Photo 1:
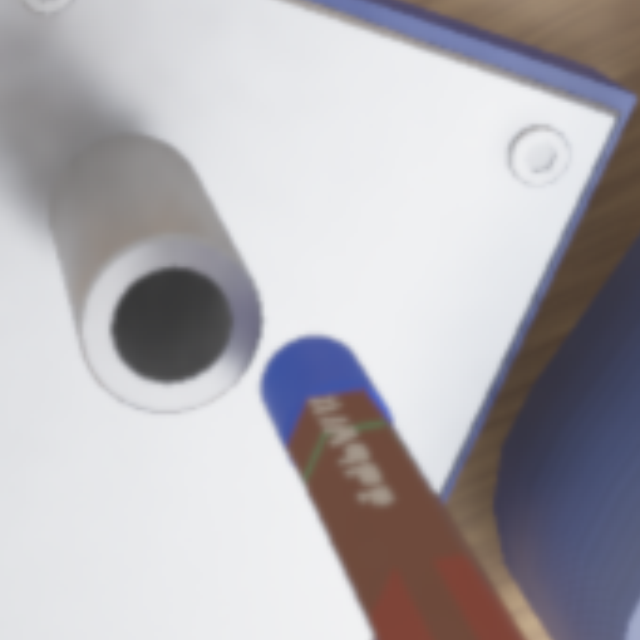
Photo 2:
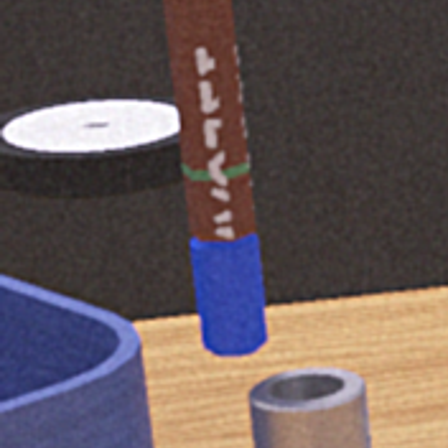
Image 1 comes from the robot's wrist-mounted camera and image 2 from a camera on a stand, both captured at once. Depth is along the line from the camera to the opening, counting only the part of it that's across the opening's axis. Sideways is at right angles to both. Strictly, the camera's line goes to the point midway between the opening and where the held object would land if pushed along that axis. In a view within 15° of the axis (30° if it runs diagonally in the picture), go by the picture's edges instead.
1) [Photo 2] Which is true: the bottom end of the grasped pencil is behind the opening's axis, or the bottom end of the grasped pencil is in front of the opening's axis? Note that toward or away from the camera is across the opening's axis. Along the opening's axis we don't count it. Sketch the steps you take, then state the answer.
Photo 2: leading end at (236,349), opening at (306,387)
Photo 1: leading end at (309,380), opening at (171,326)
Let g be the gap along the axis, d the offset away from photo 2's camera, and s the offset to the right in photo 2
s ≈ -7.6 mm
In photo 2 it looks 5.4 mm out along the axis: 0.93 g + 0.36 d = 5.4
In photo 1 it looks 7.4 mm out along the axis: 0.26 g + 0.96 d + 0.03 s = 7.4
Solving: g = 3.1 mm, d = 7.1 mm
Final answer: Behind

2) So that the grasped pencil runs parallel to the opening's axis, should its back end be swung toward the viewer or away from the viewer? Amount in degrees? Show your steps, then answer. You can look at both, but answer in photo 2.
Leading end at (236,349)
30 mm back along its center line: (209,111)
If it were straight, that would be at (209,111)
The difference has a component of 0.0 px away from the viewer
At about 2.28 px/mm, that's 0.0 / 2.28 = 0.0 mm
Its back end leans asin(0.0 / 30) = 0° that way
Final answer: 0°
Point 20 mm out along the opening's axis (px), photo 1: (199,400)
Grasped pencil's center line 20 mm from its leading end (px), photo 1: (353,461)
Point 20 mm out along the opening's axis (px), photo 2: (290,229)
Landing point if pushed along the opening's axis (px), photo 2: (238,373)
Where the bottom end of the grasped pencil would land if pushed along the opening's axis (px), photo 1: (303,369)

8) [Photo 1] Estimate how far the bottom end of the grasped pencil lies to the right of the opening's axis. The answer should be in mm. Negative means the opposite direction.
7.3
